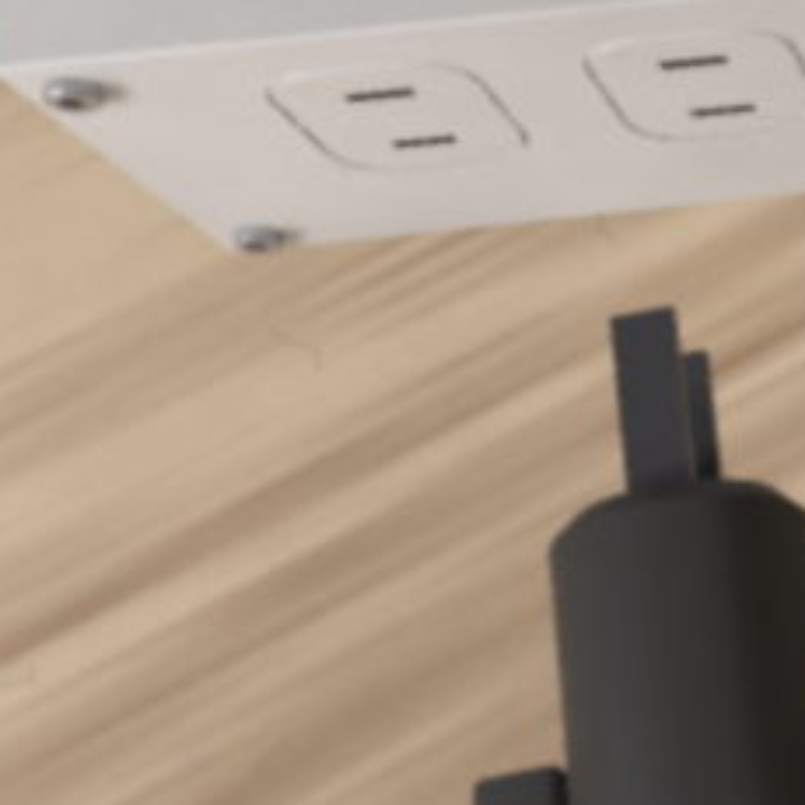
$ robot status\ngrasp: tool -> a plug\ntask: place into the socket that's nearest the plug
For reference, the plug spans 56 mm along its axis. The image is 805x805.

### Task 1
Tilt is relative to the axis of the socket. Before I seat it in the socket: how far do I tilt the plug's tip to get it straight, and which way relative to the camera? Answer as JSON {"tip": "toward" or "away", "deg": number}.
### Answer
{"tip": "toward", "deg": 4}
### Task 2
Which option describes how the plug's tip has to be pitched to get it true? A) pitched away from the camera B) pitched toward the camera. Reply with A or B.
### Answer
B
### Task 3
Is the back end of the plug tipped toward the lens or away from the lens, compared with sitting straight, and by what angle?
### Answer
Toward the lens, 4°
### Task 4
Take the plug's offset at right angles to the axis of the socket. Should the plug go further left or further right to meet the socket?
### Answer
right
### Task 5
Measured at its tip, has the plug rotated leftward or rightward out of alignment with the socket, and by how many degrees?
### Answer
Leftward, 4°
